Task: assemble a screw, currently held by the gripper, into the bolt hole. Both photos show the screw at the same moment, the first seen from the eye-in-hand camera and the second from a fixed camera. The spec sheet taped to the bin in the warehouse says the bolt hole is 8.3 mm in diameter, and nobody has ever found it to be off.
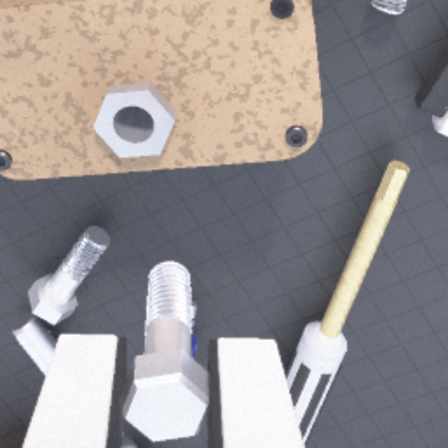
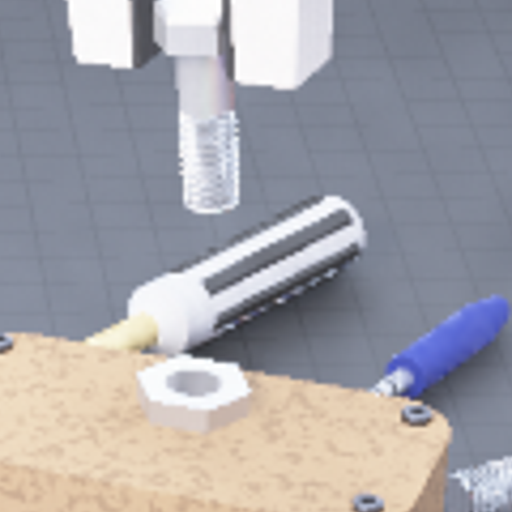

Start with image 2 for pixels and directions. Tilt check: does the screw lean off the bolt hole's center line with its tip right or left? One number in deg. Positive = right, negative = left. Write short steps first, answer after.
Tip at [212, 203]
30 mm back along its center line: [200, 6]
If it were straight, that would be at [223, 7]
The difference has a component of 22.3 px left
At about 7.2 px/mm, that's 22.3 / 7.2 = 3.1 mm
Its rear end leans asin(3.1 / 30) = 6° that way, so its tip points right
So: 6

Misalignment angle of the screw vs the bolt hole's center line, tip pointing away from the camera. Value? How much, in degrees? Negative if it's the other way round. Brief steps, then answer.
If it were straight, the screw would be seen about 65° from end-on
It's seen about 66° from end-on
Its rear end leans 66 - 65 = 1° away from the camera, so its tip points toward the camera
So: -1

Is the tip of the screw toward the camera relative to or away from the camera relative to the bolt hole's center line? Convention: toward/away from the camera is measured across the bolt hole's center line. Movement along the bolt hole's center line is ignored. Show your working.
Image 2: tip at [212, 203], bolt hole at [194, 382]
Image 1: tip at [169, 277], bolt hole at [133, 124]
Let g be the gap along the axis, d the offset away from image 2's camera, and s the offset to the right in image 2
s ≈ 1.2 mm
In image 2 it looks 25.7 mm out along the axis: 0.89 g + 0.46 d = 25.7
In image 1 it looks 15.4 mm across the axis (right is positive): 0.66 d - 0.75 s = 15.4
Solving: g = 16.1 mm, d = 24.7 mm
So: away
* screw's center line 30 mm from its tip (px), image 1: [166, 407]
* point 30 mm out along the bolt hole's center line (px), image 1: [103, 216]
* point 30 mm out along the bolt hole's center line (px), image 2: [204, 187]
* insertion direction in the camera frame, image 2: [0.00, 0.86, 0.51]
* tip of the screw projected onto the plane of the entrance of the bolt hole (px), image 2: [206, 303]
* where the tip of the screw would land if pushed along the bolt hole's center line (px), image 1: [178, 225]

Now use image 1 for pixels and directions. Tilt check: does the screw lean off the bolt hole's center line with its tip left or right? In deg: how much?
left, 5°

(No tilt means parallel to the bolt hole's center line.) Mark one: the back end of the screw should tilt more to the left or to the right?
left
